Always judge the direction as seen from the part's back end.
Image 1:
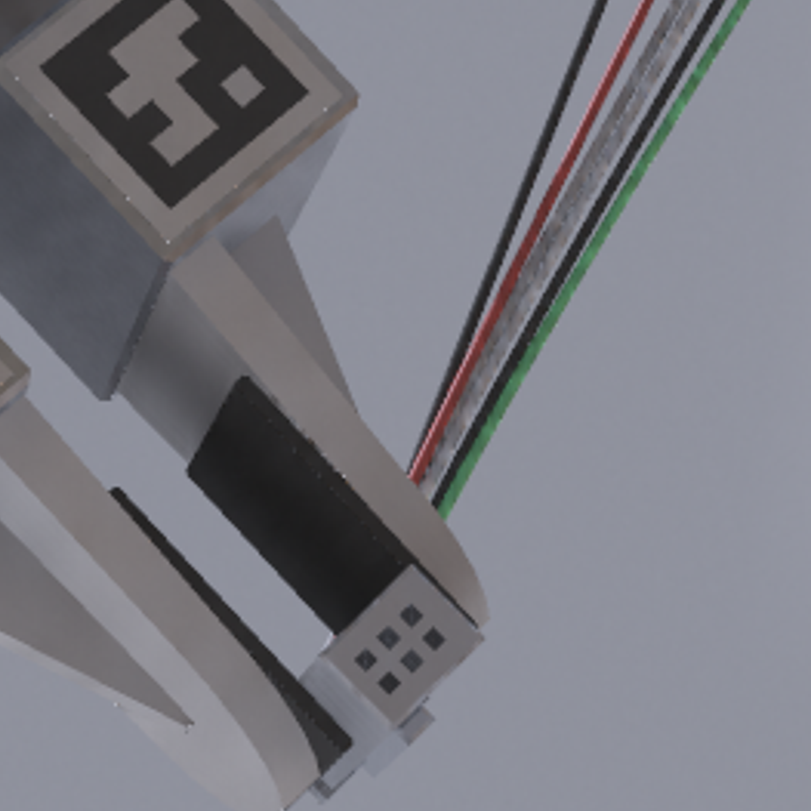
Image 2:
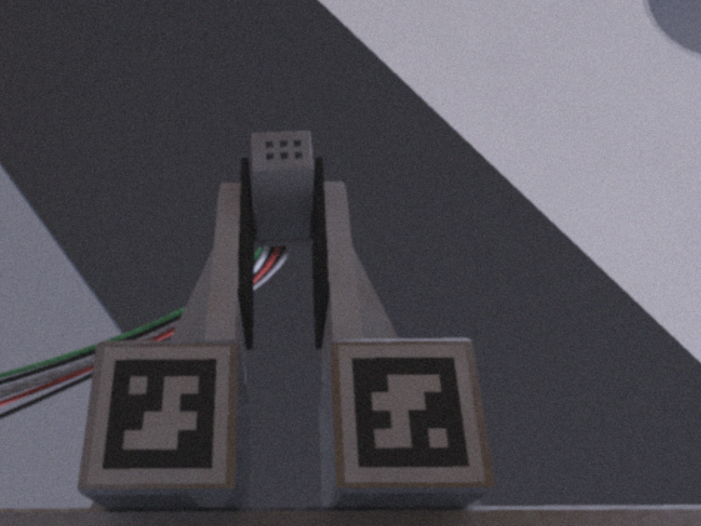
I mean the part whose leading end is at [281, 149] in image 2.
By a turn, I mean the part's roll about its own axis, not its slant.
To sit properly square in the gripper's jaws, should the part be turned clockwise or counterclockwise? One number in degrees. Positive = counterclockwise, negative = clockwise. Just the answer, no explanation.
2
